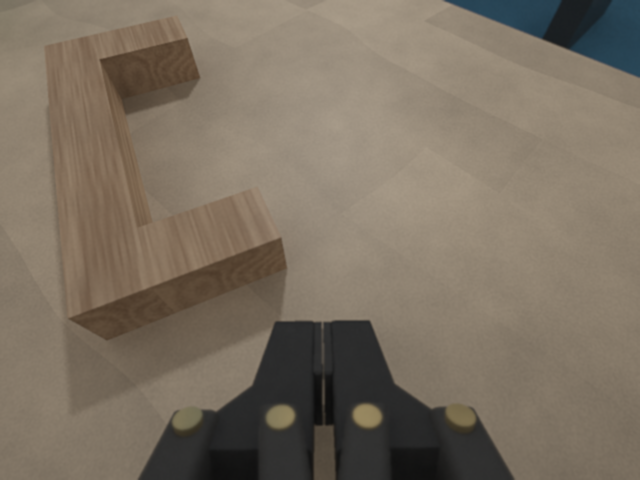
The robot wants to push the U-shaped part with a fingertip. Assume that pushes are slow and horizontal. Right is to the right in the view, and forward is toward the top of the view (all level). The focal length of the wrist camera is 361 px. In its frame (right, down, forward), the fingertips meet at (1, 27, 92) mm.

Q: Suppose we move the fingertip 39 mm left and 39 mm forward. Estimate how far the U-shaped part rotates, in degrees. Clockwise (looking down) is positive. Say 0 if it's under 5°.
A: 0

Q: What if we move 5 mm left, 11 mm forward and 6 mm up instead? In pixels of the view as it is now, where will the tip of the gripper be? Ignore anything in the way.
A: (301, 296)
